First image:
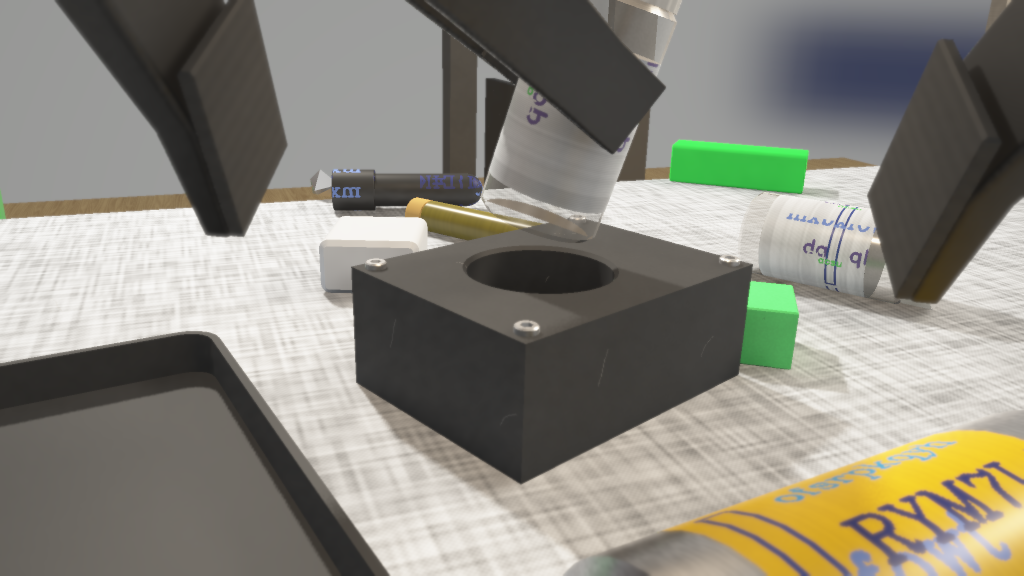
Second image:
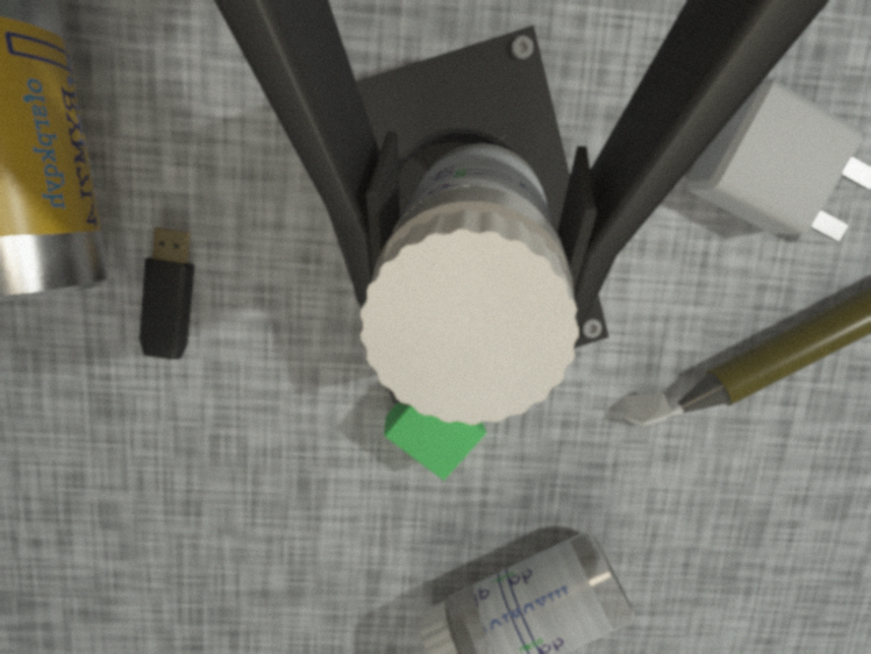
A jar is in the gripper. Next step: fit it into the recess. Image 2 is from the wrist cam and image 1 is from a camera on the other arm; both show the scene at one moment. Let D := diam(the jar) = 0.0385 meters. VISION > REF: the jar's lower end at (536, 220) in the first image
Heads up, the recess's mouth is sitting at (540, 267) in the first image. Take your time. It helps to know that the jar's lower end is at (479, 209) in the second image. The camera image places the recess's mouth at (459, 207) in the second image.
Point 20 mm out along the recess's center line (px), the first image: (542, 206)
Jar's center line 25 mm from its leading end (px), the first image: (562, 145)
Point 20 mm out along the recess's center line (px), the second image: (465, 207)
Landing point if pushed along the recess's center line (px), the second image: (473, 209)
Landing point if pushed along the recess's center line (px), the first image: (534, 263)

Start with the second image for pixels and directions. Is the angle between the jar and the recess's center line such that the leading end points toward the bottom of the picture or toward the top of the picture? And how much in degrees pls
Up, 14°

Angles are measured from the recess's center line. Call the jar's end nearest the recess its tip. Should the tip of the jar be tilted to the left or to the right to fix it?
The tip should be tilted to the left.

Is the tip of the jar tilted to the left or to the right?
The tip is tilted to the right.

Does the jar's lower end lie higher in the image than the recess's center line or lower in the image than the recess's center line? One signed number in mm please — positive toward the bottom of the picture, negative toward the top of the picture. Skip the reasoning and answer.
0.5

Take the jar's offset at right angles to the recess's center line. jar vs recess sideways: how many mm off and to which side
4.7 mm, right

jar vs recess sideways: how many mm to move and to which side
4.7 mm, left

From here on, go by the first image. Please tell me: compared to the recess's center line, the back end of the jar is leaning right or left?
Right

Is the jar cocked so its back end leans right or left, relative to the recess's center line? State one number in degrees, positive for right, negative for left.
17
